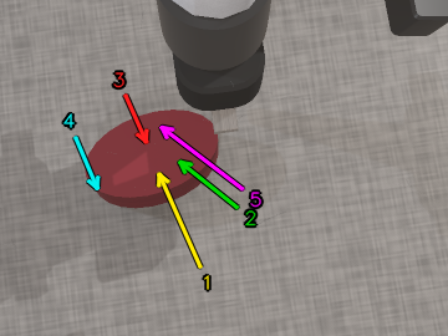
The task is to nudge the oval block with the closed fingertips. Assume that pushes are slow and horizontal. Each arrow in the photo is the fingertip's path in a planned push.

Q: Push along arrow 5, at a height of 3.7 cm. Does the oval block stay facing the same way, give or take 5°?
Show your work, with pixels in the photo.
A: The push goes from [242, 188] to [161, 127].
In the photo, it goes mostly left.
The center of mass is at [154, 160]. Projected to the push's height, it's at [152, 155].
The push's line passes above the center of mass.
Pushing left, above the center of mass, turns it counterclockwise.
Answer: No.
